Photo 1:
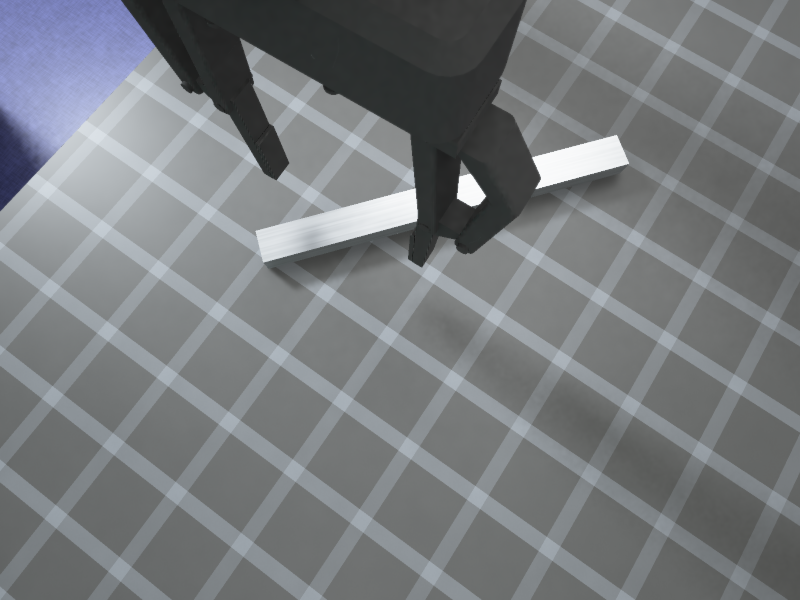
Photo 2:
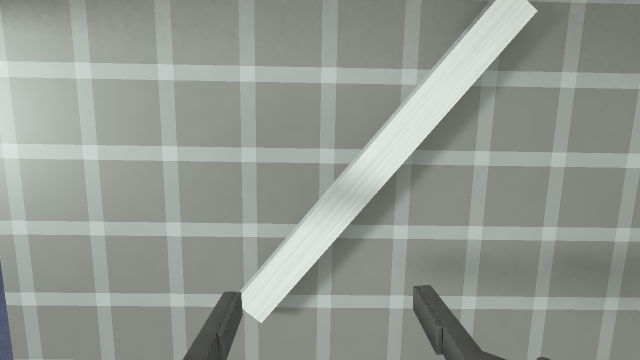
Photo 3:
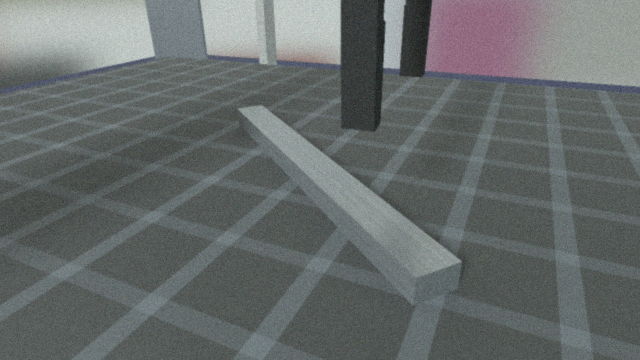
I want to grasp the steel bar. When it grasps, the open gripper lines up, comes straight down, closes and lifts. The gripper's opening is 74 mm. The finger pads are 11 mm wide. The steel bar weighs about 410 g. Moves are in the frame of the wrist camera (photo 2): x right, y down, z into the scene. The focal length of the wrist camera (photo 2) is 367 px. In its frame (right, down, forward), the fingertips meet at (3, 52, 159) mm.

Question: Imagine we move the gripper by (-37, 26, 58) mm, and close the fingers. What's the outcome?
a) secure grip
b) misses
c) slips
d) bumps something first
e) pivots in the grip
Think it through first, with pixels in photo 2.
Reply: Open fingertips: (200, 313) and (325, 309)
Their height above the table: 4 mm
Way in: clear.
The fingers overlap it by 8 mm from their tips.
They meet a corner or a slope.
That's too steep for friction to hold.
Answer: c

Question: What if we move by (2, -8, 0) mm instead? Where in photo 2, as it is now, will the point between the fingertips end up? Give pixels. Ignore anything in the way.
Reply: (332, 281)

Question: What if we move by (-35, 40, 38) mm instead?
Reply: (261, 352)

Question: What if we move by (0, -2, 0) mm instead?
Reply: (327, 294)

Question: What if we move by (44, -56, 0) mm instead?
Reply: (428, 171)

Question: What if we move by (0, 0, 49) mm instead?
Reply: (325, 271)

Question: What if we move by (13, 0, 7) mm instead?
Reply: (356, 295)
